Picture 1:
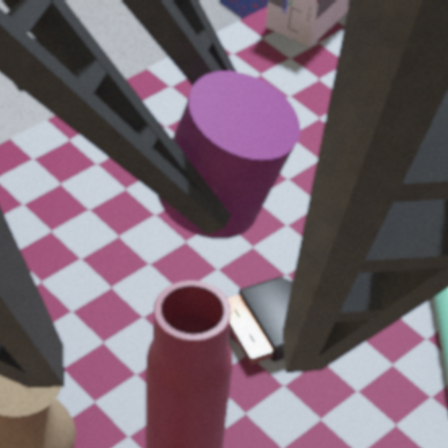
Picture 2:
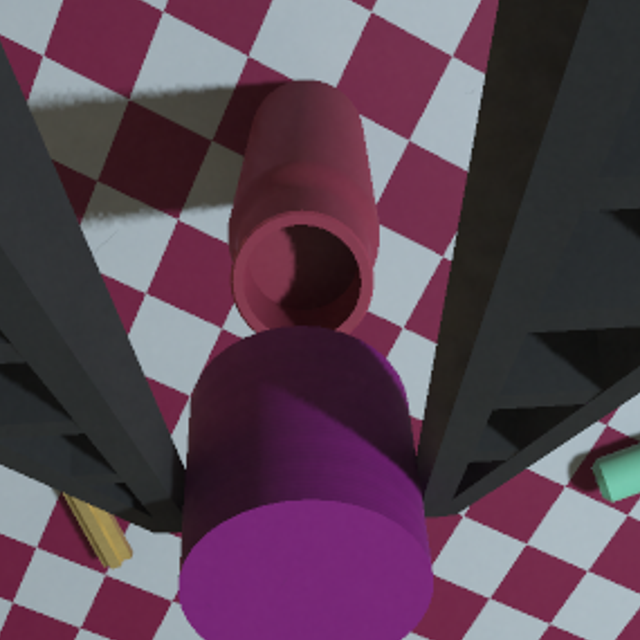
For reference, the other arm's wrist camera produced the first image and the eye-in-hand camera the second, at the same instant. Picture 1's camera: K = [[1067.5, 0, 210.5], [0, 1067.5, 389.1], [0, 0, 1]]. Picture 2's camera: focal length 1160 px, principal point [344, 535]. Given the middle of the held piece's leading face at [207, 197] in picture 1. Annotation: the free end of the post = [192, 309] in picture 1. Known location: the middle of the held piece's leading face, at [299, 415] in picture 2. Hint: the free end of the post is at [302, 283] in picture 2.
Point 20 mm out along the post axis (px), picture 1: [195, 263]
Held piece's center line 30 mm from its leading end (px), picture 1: [245, 114]
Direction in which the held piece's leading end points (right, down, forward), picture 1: [-0.30, 0.50, 0.81]
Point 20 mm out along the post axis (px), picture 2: [300, 327]
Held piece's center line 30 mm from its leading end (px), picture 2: [306, 591]
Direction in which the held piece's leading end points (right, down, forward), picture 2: [-0.05, -0.71, 0.70]
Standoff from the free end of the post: 46.1 mm
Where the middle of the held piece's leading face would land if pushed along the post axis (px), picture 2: [303, 295]
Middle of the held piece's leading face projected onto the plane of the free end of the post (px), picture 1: [199, 311]

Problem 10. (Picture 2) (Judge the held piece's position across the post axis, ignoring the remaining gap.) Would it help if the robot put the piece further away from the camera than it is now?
No

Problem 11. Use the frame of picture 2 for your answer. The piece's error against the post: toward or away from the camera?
Away

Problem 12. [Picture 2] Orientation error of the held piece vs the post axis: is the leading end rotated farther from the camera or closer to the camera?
Closer

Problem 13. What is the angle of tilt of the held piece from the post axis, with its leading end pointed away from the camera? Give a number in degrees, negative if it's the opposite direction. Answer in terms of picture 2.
-15

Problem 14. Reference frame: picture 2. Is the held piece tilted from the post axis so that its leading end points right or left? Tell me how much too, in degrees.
Left, 3°

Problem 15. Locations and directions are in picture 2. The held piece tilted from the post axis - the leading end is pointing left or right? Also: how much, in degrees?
Left, 3°
